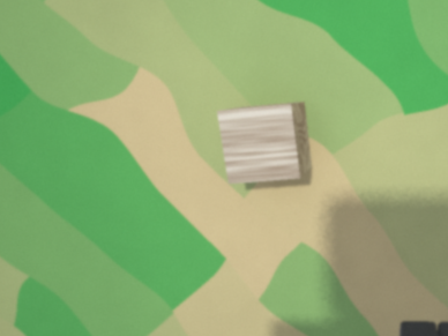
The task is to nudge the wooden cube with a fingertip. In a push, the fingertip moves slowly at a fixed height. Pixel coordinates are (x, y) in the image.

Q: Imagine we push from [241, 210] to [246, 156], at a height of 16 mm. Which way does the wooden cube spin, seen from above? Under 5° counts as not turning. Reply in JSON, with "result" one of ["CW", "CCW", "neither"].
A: {"result": "CW"}

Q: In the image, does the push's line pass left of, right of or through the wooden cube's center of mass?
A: Left of it

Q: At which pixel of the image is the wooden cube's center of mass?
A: [268, 140]

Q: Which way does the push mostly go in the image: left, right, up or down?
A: up
